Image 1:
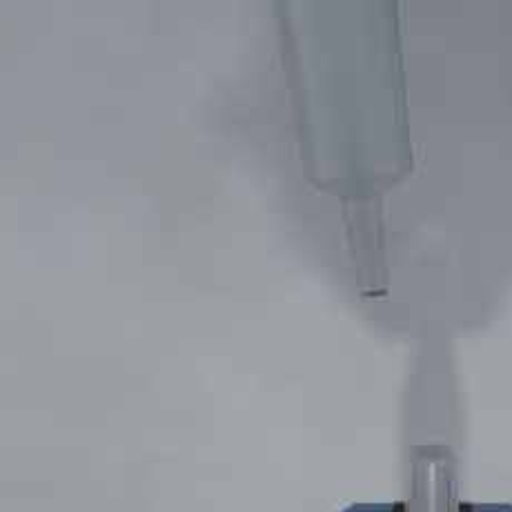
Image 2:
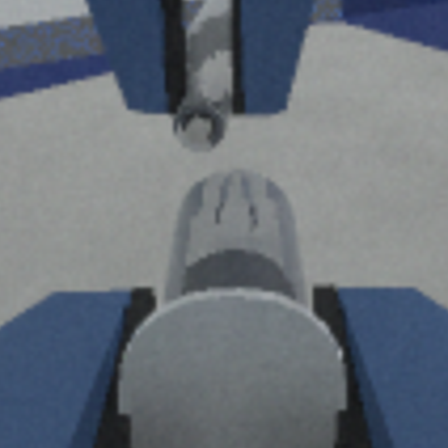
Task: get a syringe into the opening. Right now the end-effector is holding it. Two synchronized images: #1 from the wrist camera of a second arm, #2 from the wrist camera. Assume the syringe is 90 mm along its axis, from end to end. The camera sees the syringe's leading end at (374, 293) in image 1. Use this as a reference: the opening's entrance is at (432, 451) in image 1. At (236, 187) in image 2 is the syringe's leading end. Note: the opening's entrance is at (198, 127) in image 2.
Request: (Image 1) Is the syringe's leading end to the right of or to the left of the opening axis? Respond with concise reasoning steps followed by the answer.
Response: Tip at (374, 293), opening at (432, 451)
Gap along the axis ≈ 27.8 mm
Pushed straight in, it lands at (382, 450)
Its miss has a component of 49.8 px to the left
Scale that way ≈ 5.5 px/mm
Offset = 49.8 / 5.5 = 9.1 mm
Final answer: left
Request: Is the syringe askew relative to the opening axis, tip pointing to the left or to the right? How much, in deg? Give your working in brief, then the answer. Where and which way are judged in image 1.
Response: Tip at (374, 293)
30 mm back along its center line: (343, 66)
If it were straight, that would be at (364, 68)
The difference has a component of 20.2 px to the left
At about 7.41 px/mm, that's 20.2 / 7.41 = 2.7 mm
Its rear end leans asin(2.7 / 30) = 5° that way, so its tip points to the right
Final answer: right, 5°
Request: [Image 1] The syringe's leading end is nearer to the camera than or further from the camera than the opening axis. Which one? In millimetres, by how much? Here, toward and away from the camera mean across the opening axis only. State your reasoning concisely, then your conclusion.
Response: Image 1: tip at (374, 293), opening at (432, 451)
Image 2: tip at (236, 187), opening at (198, 127)
Let g be the gap along the axis, d the offset away from image 1's camera, and s the offset to the right in image 1
s ≈ -9.1 mm
In image 1 it looks 25.5 mm out along the axis: 0.91 g + 0.42 d + 0.02 s = 25.5
In image 2 it looks 6.2 mm out along the axis: 0.33 g + 0.85 d + 0.42 s = 6.2
Solving: g = 27.8 mm, d = 1.0 mm
Final answer: further, 1.0 mm
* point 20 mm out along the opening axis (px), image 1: (431, 342)
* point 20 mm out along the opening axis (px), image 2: (183, 166)
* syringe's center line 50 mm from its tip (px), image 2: (235, 338)
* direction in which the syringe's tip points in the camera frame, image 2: [-0.01, -0.32, 0.95]
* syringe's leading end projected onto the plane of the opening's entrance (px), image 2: (250, 131)
